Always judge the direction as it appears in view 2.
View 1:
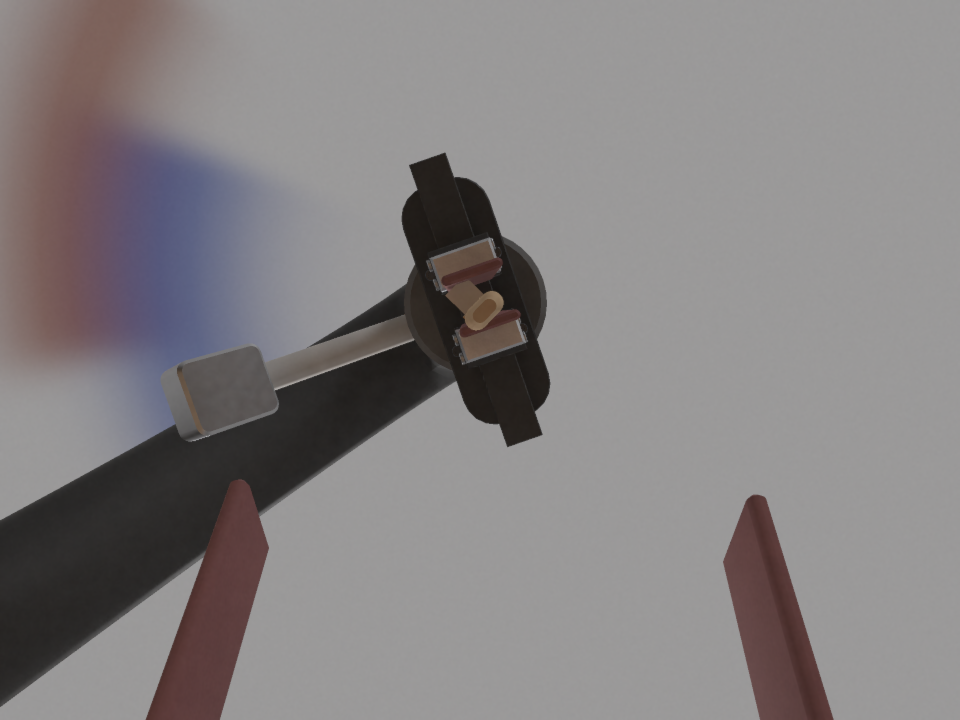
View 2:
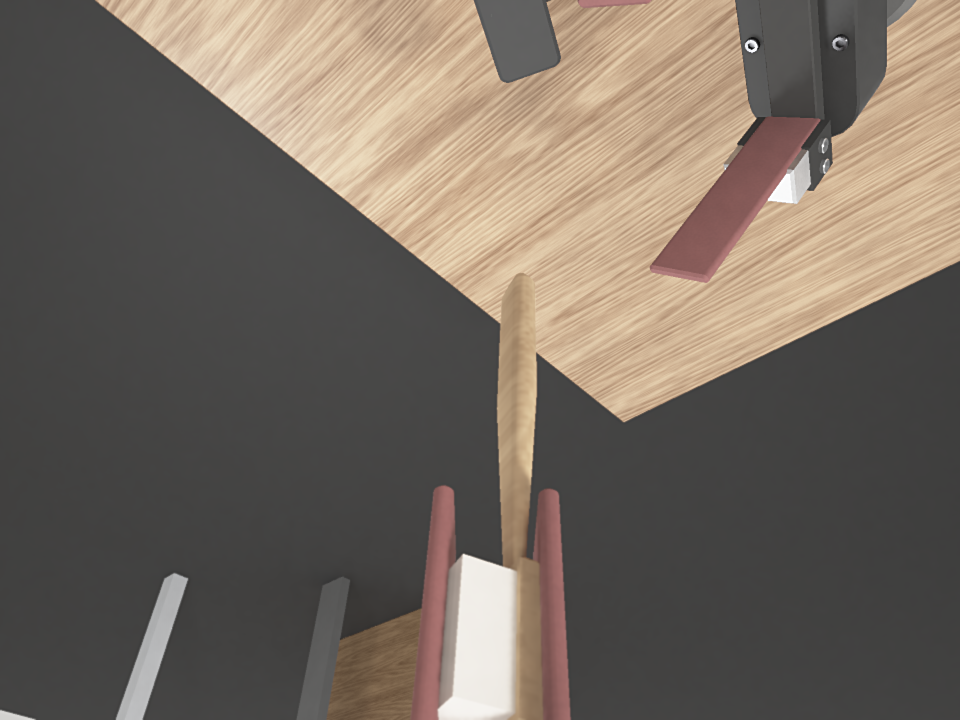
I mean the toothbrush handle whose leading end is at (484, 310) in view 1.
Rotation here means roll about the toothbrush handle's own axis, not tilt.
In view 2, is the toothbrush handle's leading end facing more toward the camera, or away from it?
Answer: away
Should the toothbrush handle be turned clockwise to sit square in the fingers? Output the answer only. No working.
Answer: no
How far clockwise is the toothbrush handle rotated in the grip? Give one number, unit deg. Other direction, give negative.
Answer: +27
